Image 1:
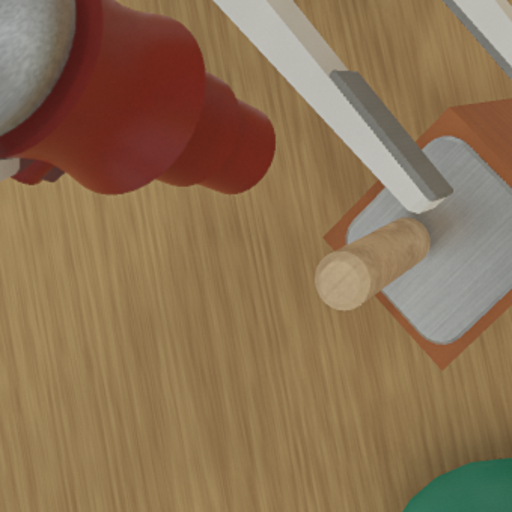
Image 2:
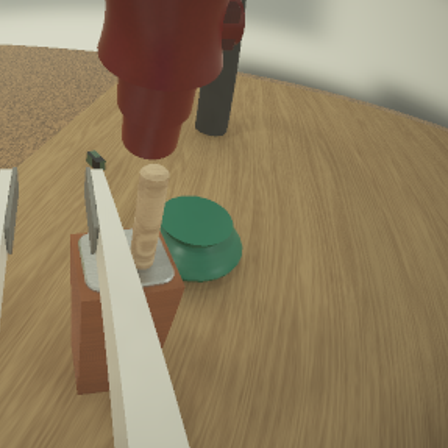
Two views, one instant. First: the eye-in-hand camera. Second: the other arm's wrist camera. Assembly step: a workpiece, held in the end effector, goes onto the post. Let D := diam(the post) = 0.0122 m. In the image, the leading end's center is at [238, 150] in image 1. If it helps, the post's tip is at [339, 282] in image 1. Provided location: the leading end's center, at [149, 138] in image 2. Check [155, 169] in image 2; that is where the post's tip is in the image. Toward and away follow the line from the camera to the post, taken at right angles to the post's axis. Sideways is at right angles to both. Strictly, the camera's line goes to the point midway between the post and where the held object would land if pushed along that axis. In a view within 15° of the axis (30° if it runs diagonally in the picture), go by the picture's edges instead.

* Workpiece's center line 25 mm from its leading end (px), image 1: [150, 111]
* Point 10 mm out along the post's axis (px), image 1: [322, 293]
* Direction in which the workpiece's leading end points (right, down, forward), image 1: [0.47, 0.34, 0.81]
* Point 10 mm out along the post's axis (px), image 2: [158, 147]
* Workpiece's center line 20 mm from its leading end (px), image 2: [157, 84]
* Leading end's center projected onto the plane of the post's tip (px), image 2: [140, 215]
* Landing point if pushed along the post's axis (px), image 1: [297, 140]
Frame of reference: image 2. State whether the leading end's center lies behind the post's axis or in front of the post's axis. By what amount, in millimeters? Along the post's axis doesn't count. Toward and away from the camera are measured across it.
In front, 30 mm
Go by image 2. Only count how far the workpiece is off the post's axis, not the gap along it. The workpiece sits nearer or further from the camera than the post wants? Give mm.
Nearer, 30 mm.
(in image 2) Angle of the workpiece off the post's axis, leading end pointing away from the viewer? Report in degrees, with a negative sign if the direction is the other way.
21
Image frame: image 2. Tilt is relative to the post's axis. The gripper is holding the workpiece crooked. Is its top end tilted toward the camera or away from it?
toward
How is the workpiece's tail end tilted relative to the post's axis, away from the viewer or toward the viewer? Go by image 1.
Away
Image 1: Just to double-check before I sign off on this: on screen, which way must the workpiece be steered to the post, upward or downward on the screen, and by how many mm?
Downward, 30 mm
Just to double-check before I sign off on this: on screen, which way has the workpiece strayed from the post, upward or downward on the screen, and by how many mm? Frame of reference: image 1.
Upward, 30 mm
